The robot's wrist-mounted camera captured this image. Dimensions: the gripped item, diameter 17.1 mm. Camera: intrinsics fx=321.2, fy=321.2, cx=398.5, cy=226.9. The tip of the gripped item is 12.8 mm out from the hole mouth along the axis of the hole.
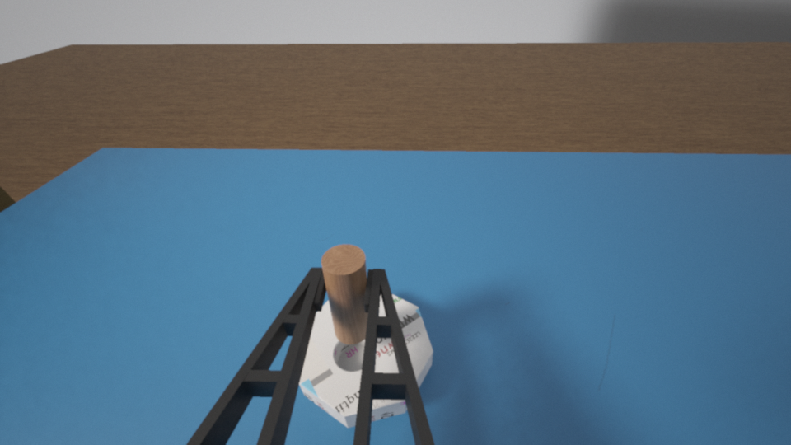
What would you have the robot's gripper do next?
Tilt the gripped item's tail end 2° left, pivoting on its lower end. Move the gripped item 1.4 mm left and 4.6 mm toward the camera. Then slide it straight in.
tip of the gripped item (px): (352, 328)
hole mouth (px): (354, 351)
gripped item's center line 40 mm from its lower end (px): (345, 270)
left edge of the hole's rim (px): (334, 356)
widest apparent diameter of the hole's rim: 41 px
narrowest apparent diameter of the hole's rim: 36 px
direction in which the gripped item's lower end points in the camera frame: [-0.01, 0.78, 0.63]
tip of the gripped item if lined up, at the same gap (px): (351, 337)
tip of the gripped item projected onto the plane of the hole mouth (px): (355, 342)
